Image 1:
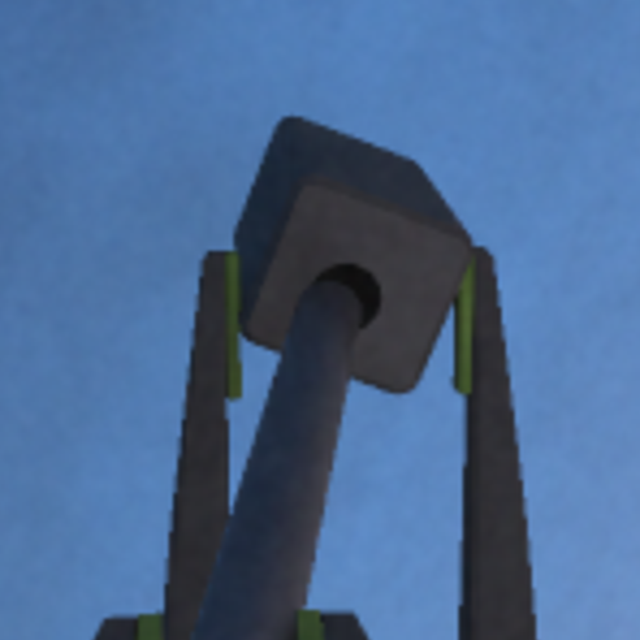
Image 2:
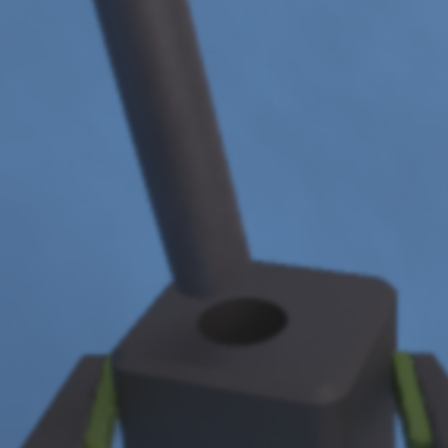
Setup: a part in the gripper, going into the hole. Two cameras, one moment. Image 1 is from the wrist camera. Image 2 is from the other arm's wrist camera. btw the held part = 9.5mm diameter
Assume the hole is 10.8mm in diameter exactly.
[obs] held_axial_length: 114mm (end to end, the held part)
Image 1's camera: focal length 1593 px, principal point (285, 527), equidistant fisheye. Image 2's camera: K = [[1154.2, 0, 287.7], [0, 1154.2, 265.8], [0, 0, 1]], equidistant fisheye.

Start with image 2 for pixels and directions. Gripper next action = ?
Tilt the part's rear end 9° right and 3° away from the camera, pivoting on its leading end. Move the part 3 mm right. Then guide it straight in.
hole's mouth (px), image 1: (345, 298)
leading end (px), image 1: (328, 312)
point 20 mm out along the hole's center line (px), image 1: (356, 336)
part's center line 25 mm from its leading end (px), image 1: (312, 374)
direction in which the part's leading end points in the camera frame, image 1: [0.11, -0.44, 0.89]
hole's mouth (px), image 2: (242, 321)
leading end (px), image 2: (213, 274)
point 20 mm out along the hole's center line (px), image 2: (231, 166)
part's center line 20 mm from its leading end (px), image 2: (171, 119)
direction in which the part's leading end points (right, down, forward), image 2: [0.19, 0.82, 0.54]
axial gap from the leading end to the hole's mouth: 7 mm
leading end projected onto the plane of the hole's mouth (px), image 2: (217, 323)
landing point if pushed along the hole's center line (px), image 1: (325, 300)
